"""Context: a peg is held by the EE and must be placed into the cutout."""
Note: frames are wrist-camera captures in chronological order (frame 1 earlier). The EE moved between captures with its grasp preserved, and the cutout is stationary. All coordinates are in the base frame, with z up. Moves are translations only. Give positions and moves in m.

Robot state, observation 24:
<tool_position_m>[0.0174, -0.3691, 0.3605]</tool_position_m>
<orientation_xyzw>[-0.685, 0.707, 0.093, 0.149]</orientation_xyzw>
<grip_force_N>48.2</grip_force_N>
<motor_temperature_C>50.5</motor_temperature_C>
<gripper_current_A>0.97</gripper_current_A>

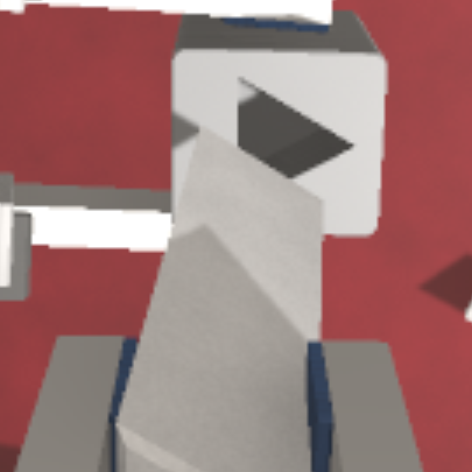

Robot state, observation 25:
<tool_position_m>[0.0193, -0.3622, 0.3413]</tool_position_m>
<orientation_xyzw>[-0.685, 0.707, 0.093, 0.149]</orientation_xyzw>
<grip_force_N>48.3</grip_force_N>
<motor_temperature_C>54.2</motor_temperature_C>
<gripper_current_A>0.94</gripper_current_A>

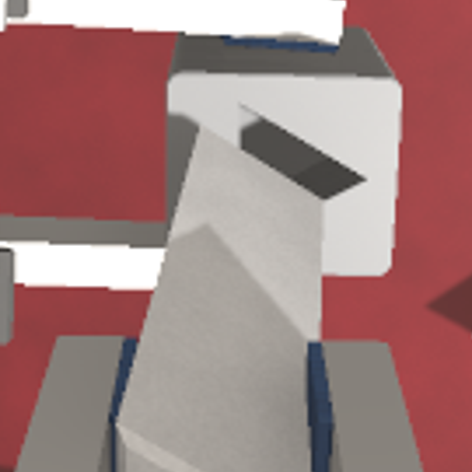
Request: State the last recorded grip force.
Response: 48.3 N
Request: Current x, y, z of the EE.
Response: [0.0193, -0.3622, 0.3413]
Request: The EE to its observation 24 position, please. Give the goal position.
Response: [0.0174, -0.3691, 0.3605]
